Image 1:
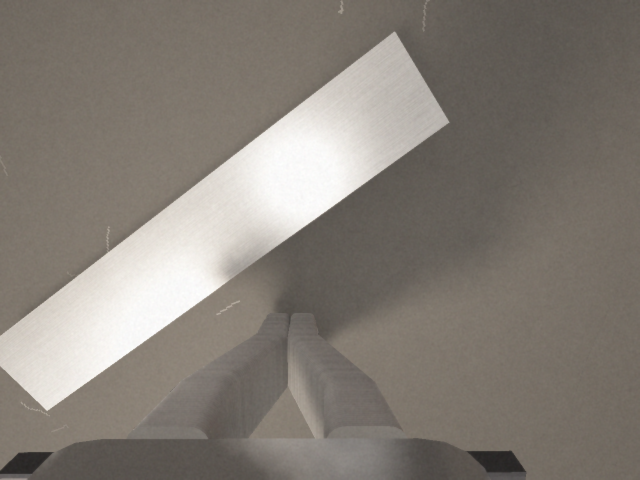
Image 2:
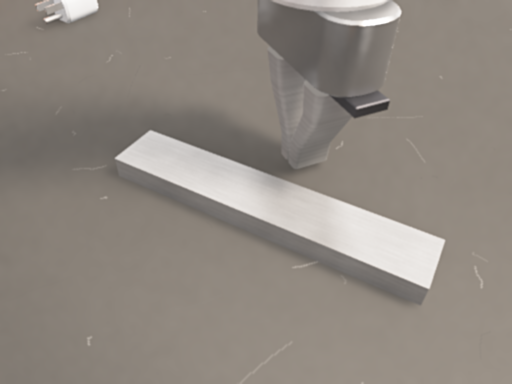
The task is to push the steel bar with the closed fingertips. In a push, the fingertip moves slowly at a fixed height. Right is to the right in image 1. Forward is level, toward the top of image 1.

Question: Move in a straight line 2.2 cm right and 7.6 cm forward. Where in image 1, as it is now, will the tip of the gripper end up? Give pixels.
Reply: (348, 141)

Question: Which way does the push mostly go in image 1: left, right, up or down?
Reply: up

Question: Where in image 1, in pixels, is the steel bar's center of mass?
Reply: (206, 239)

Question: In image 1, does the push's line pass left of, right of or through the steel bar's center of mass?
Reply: Right of it

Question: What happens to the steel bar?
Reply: It slides, and turns counterclockwise by about 15° (seen from above).

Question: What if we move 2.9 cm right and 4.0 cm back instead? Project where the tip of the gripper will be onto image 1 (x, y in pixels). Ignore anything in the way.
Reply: (360, 424)

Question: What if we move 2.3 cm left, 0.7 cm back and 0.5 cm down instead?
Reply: (236, 350)
